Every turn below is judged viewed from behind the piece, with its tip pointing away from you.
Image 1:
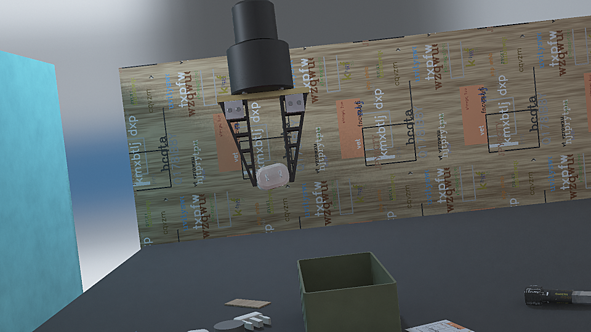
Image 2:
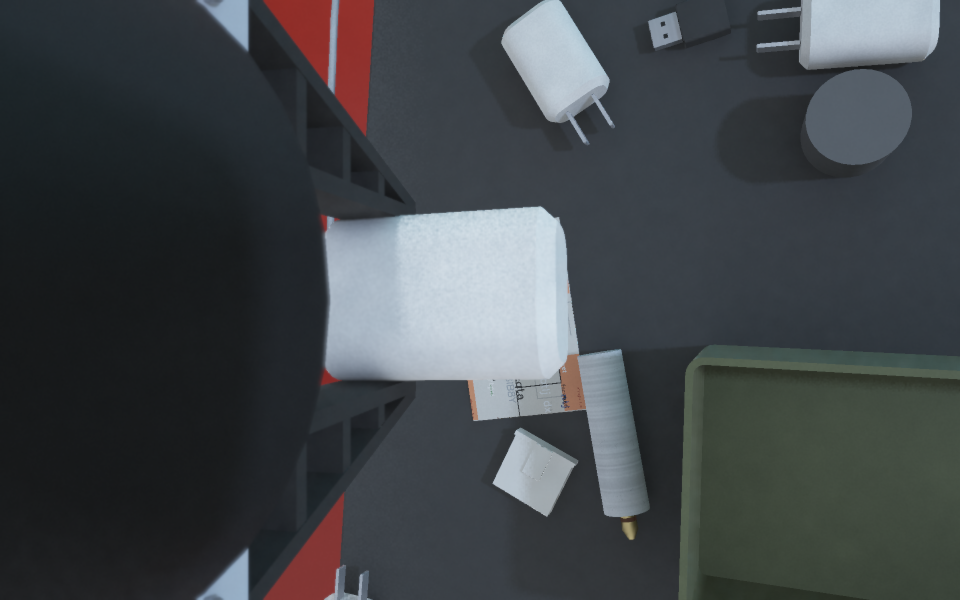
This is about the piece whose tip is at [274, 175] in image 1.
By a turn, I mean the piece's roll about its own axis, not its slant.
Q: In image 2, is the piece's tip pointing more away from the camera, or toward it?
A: away

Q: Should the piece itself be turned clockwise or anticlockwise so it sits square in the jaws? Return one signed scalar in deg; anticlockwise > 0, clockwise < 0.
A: 9
